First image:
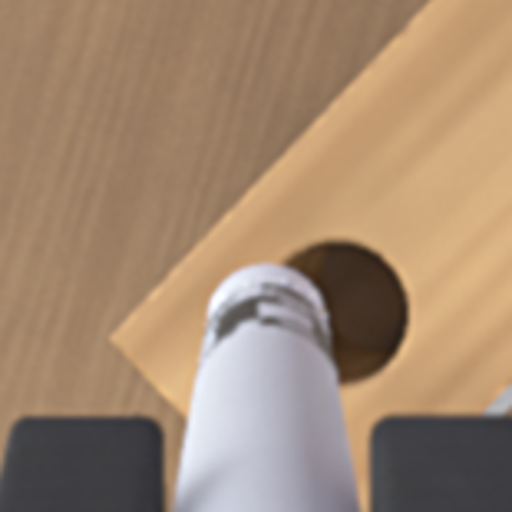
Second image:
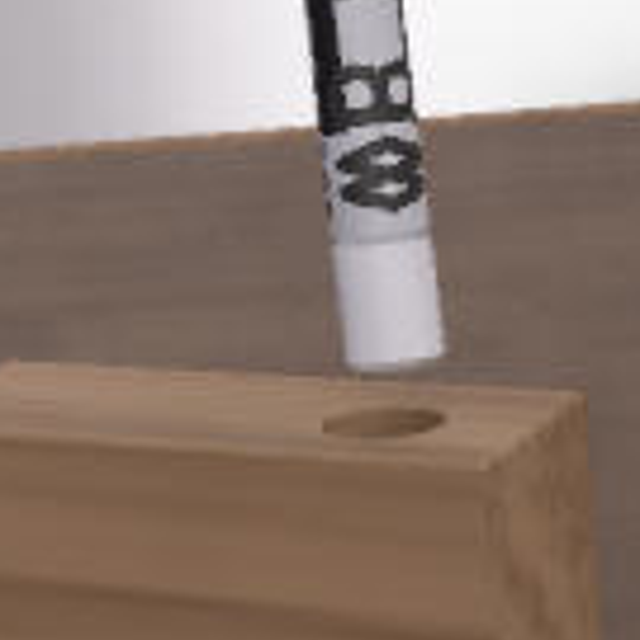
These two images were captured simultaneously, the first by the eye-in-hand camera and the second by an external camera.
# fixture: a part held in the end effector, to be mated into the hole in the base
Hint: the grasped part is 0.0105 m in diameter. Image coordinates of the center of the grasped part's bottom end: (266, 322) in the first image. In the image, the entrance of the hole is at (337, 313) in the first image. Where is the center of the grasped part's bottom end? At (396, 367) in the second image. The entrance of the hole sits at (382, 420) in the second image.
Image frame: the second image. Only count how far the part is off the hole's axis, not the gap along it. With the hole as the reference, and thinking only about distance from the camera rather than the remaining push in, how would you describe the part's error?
Closer to the camera than the target
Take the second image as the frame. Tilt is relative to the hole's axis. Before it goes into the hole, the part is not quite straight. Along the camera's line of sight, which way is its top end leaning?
Away from the camera
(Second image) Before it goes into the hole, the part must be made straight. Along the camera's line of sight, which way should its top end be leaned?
Toward the camera
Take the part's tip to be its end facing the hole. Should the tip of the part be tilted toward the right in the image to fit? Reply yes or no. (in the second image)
no
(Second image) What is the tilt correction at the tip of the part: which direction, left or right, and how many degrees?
Left, 3°
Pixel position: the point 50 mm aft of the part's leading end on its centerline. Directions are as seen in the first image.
(266, 405)
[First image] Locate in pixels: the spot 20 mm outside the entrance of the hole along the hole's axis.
(299, 336)
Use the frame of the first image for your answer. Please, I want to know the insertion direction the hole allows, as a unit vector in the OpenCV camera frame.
[0.20, -0.16, 0.97]
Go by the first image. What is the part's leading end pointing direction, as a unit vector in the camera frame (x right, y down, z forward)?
[0.02, -0.18, 0.98]
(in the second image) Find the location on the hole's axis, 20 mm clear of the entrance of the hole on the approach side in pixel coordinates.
(369, 242)
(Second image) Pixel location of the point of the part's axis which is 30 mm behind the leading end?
(363, 89)
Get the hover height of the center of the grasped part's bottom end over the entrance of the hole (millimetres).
7 mm
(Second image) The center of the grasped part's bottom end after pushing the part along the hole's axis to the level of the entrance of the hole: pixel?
(401, 431)
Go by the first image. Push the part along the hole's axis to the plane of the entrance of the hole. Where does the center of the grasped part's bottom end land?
(281, 314)
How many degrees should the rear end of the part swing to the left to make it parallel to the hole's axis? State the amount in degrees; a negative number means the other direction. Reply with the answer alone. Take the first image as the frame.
+11
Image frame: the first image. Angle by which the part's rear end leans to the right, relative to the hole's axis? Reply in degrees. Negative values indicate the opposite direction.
+11
